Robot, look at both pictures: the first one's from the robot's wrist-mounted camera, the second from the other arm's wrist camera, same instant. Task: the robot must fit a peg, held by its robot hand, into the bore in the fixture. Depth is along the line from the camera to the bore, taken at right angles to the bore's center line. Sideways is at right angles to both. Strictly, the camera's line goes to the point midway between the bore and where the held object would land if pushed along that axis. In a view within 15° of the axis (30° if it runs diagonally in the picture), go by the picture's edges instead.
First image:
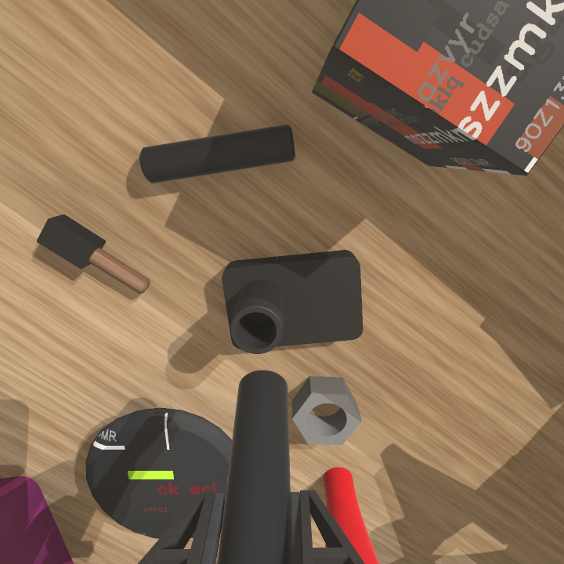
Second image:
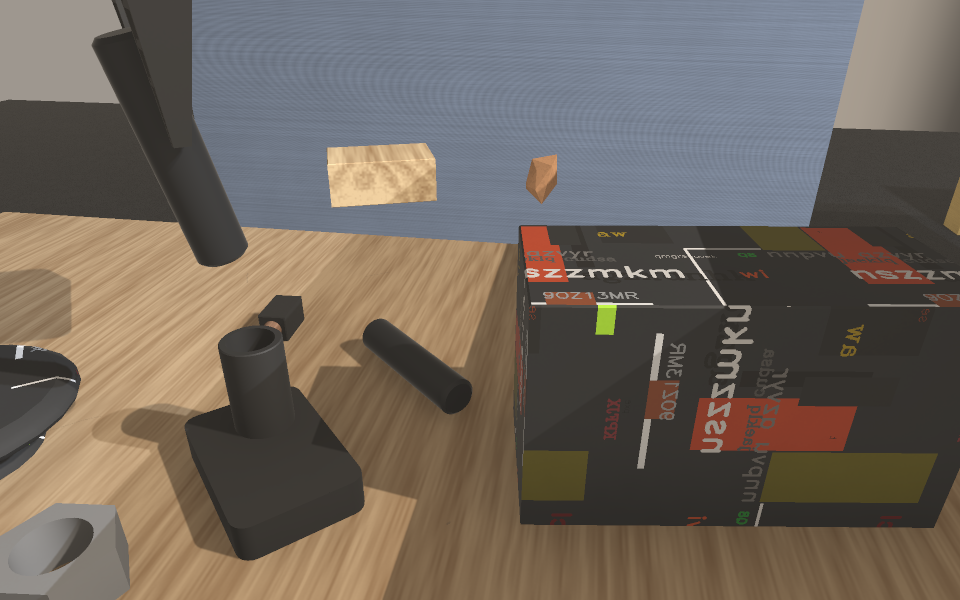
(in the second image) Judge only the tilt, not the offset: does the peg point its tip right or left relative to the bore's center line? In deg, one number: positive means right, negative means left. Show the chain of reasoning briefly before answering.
Tip at (224, 256)
50 mm back along its center line: (152, 98)
If it were straight, that would be at (192, 90)
The difference has a component of 41.7 px left
At about 3.94 px/mm, that's 41.7 / 3.94 = 10.6 mm
Its rear end leans asin(10.6 / 50) = 12° that way, so its tip points right
So: 12
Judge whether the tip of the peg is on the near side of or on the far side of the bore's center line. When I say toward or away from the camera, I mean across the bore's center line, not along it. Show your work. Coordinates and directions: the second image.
The second image: tip at (224, 256), bore at (250, 339)
The first image: tip at (263, 385), bore at (256, 331)
Let g be the gap along the axis, d the offset away from the second image's camera, and s the offset to the right in the second image
s ≈ -3.0 mm
In the second image it looks 27.3 mm out along the axis: 0.88 g + 0.47 d = 27.3
In the first image it looks 5.1 mm across the axis (right is positive): -1.0 d - 0.06 s = 5.1
Solving: g = 33.7 mm, d = -4.9 mm
So: near side
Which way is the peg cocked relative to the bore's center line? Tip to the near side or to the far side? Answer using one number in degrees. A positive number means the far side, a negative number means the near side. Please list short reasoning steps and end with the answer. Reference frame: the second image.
If it were straight, the peg would be seen about 69° from end-on
It's seen about 67° from end-on
Its rear end leans 69 - 67 = 2° to the near side, so its tip points to the far side
So: 2
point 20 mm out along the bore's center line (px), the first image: (252, 355)
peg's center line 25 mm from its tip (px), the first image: (260, 452)
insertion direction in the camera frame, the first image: [0.01, -0.31, 0.95]
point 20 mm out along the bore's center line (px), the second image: (240, 287)
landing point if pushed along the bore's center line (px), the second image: (242, 348)
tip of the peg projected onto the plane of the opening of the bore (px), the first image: (267, 339)
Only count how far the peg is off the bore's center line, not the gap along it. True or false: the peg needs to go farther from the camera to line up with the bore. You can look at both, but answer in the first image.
False
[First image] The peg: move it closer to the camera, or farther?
Closer
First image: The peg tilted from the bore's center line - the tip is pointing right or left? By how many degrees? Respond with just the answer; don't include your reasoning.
2° left
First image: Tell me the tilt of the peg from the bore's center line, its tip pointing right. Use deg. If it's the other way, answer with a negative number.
-2
